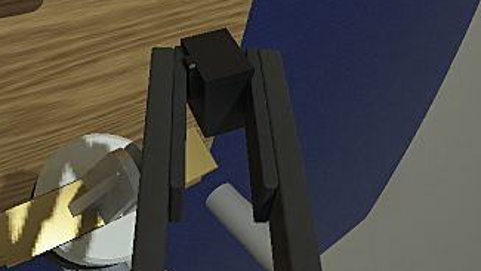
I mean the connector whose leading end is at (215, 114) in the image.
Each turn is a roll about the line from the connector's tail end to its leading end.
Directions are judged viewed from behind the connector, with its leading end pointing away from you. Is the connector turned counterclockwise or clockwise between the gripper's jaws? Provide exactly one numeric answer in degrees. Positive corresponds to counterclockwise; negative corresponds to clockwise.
20
